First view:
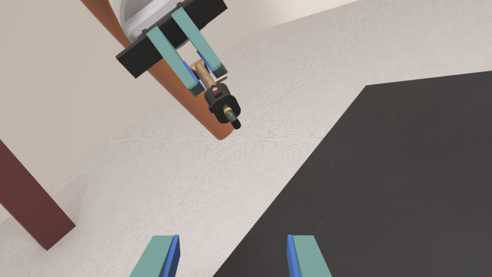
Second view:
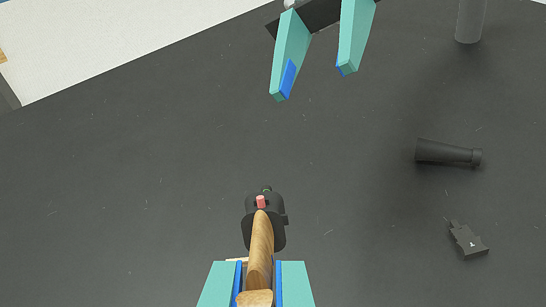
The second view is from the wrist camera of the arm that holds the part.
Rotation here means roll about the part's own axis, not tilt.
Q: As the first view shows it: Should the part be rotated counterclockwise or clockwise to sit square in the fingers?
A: Counterclockwise
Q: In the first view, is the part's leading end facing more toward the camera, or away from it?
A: Toward
